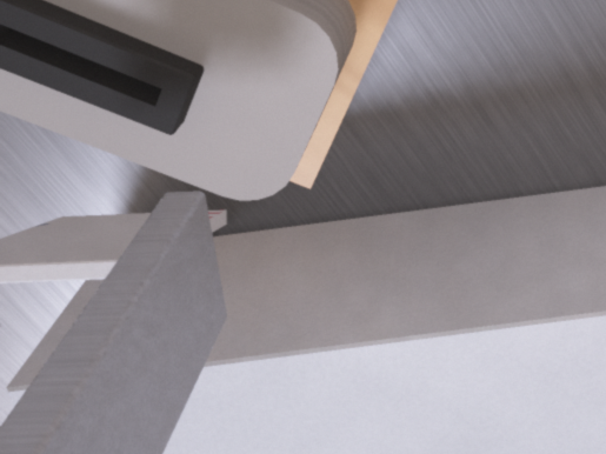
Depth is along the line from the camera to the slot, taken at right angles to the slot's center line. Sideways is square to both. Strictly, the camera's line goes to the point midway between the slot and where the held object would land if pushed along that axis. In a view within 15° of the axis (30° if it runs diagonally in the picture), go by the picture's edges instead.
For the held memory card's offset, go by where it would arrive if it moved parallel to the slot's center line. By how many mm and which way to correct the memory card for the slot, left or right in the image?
22.3 mm left
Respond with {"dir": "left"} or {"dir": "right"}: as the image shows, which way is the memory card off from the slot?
{"dir": "right"}
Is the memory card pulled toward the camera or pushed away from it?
pushed
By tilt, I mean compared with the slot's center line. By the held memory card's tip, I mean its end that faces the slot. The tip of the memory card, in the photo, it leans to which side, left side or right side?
right
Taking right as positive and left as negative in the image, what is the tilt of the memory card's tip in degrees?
15.3°
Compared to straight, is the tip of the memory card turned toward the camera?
No
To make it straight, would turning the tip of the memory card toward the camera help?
Yes
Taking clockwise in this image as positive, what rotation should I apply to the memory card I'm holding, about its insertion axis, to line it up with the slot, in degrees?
+27.6°
